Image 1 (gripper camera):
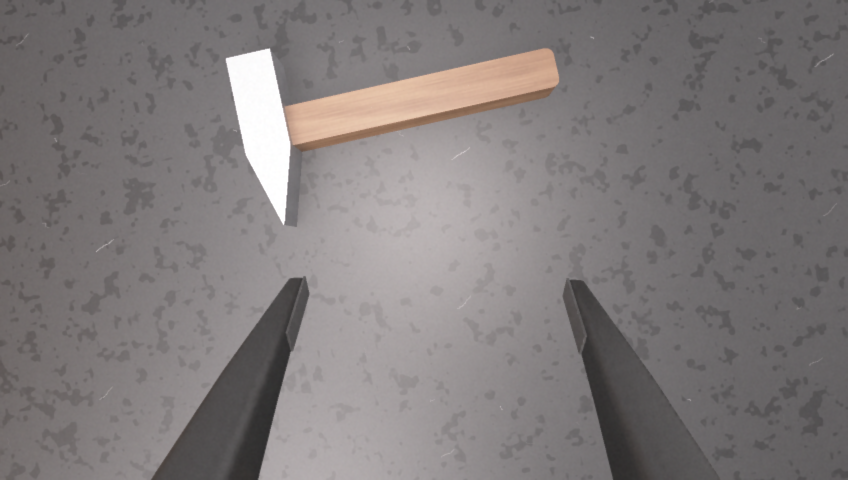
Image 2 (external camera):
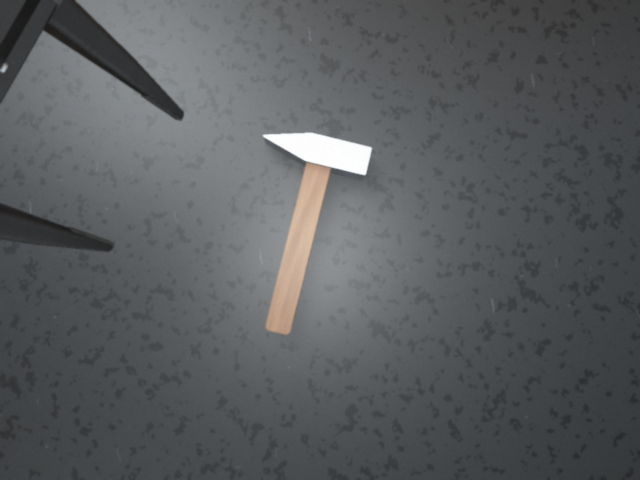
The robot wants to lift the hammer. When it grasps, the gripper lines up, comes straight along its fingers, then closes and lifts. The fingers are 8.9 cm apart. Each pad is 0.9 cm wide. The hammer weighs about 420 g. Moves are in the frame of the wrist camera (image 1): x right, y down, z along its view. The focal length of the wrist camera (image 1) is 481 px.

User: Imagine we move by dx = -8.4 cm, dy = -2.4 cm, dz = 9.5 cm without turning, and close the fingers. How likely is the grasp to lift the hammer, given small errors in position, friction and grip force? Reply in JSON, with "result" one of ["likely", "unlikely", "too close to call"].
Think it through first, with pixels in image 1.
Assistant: Open fingertips: [196, 224] and [358, 225]
Their height above the table: 2.9 cm
Way in: clear.
Between the pads: nothing. They close 0.4 cm short of it.
Answer: {"result": "unlikely"}

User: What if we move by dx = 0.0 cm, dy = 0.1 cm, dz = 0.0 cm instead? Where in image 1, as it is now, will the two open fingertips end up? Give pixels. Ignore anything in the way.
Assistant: [307, 288] and [564, 290]

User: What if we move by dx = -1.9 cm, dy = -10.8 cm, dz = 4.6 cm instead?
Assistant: [290, 32] and [490, 32]
